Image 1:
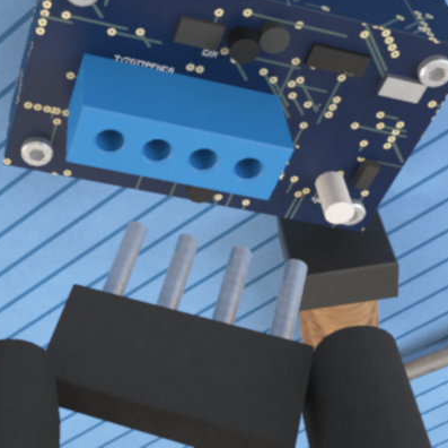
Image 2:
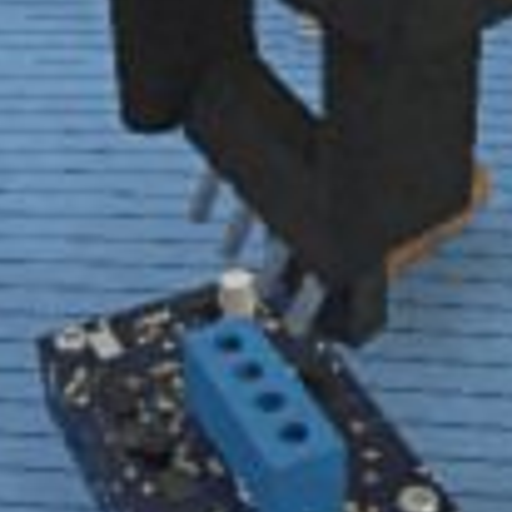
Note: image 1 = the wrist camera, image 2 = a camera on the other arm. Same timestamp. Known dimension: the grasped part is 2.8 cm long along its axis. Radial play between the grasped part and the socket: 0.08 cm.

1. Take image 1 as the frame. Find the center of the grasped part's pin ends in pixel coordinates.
[215, 246]

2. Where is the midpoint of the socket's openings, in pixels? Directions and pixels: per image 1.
[180, 156]

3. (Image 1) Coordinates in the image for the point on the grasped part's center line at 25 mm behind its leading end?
[168, 402]

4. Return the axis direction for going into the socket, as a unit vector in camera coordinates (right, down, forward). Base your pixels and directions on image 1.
[-0.03, -0.61, 0.79]

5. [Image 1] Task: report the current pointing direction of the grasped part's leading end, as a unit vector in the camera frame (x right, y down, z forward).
[0.31, -0.70, 0.64]

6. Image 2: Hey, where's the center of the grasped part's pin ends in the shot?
[244, 271]

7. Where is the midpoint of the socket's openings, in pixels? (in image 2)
[259, 384]

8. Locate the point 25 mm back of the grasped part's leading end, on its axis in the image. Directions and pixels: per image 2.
[299, 148]

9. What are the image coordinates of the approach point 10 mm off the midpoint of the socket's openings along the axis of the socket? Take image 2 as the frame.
[256, 333]

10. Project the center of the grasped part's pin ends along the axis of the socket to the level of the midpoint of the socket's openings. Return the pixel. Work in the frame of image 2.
[250, 370]

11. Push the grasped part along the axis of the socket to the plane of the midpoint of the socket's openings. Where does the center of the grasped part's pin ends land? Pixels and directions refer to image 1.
[202, 162]

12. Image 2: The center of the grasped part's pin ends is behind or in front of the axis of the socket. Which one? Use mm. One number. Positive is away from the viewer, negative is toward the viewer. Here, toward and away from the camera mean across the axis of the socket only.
+3.6

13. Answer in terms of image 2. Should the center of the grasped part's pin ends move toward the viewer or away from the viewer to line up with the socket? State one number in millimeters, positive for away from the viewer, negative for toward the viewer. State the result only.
-3.6

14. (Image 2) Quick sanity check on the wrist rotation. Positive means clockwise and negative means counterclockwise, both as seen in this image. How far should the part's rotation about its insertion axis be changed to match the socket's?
17.0°

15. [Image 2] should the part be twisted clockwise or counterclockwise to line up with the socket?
clockwise

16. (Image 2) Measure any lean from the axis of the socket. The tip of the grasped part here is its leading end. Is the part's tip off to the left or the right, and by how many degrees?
The left, 19.5°

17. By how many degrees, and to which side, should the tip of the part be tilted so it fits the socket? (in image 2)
19.5° to the right

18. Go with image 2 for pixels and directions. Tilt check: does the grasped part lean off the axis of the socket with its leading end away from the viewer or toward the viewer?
Away

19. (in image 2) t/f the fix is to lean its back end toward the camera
false
